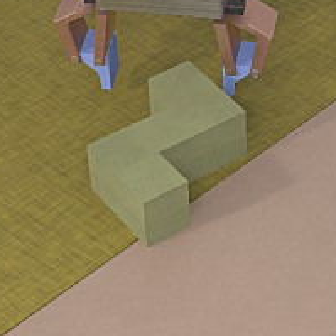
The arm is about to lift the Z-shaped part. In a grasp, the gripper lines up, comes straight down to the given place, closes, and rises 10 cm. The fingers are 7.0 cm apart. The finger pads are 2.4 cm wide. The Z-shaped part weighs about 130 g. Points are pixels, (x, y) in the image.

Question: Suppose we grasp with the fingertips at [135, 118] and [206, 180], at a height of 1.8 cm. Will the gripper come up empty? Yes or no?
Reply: No
